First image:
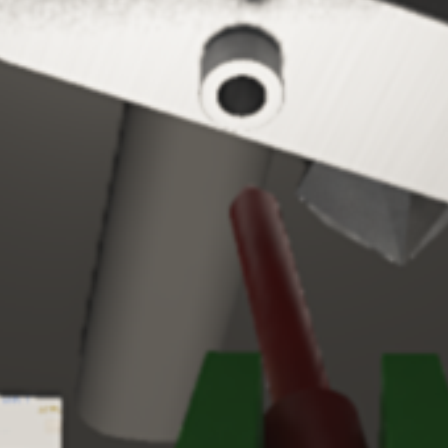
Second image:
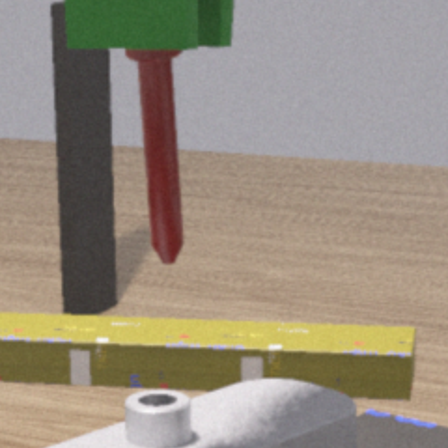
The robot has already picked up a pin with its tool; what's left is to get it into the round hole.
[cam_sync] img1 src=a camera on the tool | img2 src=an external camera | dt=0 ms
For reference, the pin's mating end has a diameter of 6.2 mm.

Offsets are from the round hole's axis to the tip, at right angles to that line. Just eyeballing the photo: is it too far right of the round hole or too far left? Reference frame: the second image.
It's too far right.

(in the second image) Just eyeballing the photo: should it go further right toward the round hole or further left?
It should go further left.

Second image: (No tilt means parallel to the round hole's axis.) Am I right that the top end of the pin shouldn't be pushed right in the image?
No

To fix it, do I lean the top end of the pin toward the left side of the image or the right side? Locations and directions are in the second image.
Right side

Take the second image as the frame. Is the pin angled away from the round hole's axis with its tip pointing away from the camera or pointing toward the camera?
Away

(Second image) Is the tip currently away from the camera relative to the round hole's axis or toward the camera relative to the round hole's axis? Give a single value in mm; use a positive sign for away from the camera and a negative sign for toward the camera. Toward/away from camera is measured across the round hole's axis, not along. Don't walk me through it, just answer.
-1.6

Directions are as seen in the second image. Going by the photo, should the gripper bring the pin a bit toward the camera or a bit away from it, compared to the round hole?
A bit away from the camera, 1.6 mm.
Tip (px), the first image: [249, 192]
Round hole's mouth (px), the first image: [241, 96]
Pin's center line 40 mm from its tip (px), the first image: [309, 428]
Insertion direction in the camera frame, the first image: [-0.05, -0.52, 0.85]
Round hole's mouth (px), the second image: [157, 399]
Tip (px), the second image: [168, 262]
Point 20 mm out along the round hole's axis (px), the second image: [155, 299]
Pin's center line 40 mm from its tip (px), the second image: [153, 50]
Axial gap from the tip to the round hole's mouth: 27.6 mm
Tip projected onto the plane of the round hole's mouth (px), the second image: [171, 402]
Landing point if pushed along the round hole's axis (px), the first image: [244, 78]

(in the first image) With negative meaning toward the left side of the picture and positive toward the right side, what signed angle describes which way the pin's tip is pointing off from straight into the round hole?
-7°

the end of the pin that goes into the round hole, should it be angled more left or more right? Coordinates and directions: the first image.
right

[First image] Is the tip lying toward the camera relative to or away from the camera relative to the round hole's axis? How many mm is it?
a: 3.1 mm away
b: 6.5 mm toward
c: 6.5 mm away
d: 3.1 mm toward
d

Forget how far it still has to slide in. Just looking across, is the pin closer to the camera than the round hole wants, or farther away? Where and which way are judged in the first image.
closer
